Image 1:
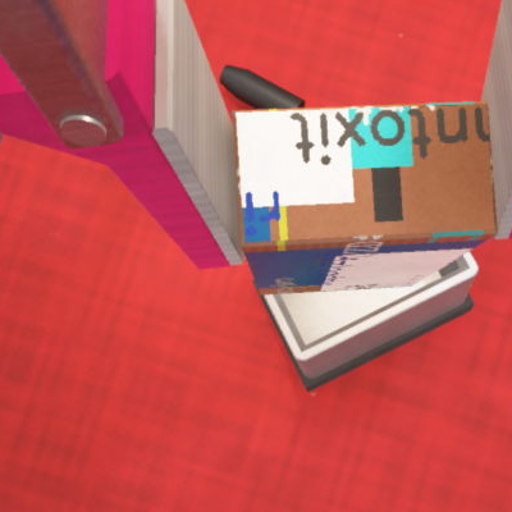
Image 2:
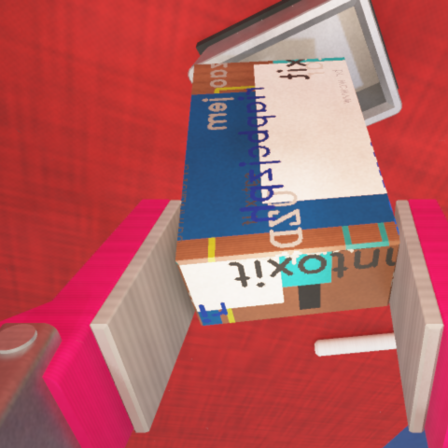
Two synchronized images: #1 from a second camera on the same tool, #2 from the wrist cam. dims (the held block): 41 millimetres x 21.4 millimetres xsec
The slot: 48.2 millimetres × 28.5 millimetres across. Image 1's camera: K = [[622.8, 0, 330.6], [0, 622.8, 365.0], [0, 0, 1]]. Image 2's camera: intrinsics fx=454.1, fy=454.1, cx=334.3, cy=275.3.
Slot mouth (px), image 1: (359,260)
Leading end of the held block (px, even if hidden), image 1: (334,251)
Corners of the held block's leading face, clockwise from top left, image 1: (258,218), (404,211), (409,284), (263,293)
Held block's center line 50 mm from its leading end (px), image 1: (353,205)
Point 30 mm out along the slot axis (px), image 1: (357,212)
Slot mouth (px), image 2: (297,91)
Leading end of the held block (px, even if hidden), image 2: (273,95)
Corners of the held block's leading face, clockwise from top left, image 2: (197,65), (341,58), (339,121), (211,129)
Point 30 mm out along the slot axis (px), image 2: (293,128)
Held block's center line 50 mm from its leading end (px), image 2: (286,214)
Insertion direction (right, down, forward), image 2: [-0.03, -0.63, 0.78]
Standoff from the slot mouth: 0.6 cm
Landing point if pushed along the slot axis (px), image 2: (275,89)
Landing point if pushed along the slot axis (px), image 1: (335,260)
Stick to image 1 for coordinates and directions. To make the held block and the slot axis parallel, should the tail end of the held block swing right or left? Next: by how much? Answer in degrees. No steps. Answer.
Left, 6 deg
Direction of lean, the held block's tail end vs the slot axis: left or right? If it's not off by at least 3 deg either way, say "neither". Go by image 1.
Right
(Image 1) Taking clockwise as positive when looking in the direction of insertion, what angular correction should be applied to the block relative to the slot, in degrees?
-23°
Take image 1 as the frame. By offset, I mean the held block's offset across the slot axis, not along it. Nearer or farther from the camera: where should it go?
nearer
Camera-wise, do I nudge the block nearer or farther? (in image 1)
nearer
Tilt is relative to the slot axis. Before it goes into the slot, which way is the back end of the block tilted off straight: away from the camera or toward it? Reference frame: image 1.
The back end is tilted 13° toward the camera.
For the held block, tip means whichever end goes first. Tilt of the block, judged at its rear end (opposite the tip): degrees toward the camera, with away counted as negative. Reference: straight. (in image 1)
13°
